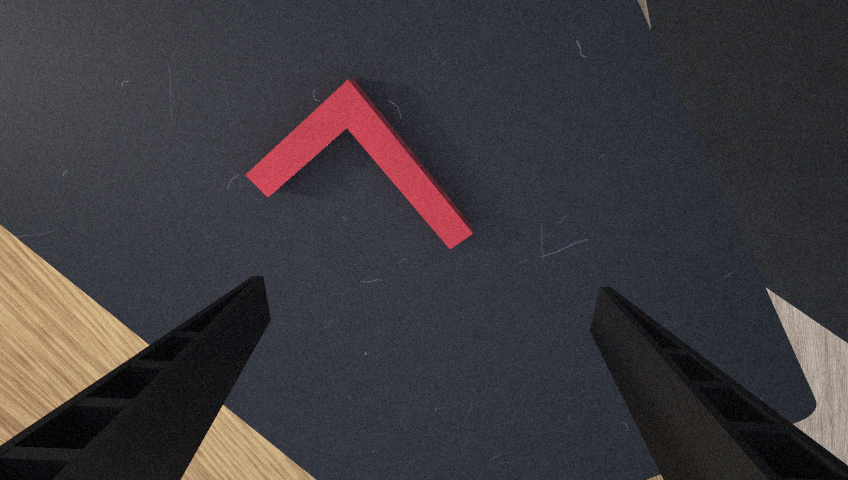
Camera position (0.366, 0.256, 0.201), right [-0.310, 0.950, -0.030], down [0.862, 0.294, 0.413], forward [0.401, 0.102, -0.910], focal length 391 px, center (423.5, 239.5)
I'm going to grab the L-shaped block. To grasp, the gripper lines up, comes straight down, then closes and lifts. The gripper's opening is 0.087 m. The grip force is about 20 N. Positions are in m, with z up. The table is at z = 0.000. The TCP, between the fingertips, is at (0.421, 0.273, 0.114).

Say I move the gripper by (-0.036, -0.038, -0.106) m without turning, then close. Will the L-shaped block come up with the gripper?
No
